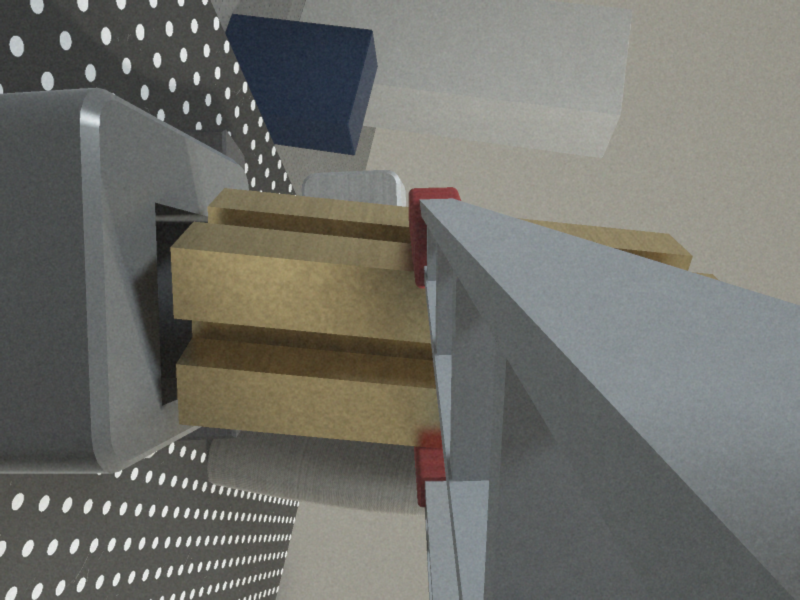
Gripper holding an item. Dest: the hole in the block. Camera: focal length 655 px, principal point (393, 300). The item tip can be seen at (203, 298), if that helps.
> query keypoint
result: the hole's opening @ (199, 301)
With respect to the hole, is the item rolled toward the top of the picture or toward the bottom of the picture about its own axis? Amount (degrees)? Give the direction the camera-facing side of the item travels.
24° down

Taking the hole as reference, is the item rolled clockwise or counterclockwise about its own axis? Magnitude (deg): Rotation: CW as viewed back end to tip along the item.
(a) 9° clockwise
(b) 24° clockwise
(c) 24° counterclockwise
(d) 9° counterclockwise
c

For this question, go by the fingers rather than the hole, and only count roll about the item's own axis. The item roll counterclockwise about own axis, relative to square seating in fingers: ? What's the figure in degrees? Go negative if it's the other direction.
0

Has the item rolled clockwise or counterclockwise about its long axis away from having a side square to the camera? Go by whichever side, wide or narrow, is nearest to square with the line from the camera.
counterclockwise

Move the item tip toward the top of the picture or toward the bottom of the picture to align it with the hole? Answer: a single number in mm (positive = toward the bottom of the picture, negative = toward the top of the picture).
0.5

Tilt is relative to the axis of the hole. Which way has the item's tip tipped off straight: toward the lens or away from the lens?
Toward the lens, by 8°.

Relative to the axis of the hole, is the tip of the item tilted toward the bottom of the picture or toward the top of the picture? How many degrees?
7° up

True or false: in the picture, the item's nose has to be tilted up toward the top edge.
False

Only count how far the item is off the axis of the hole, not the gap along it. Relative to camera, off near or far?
Near

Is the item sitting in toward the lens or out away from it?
in
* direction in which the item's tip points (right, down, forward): [-0.99, -0.10, -0.03]
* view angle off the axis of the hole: 68°
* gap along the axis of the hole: 3.7 mm
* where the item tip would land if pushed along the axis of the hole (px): (182, 299)
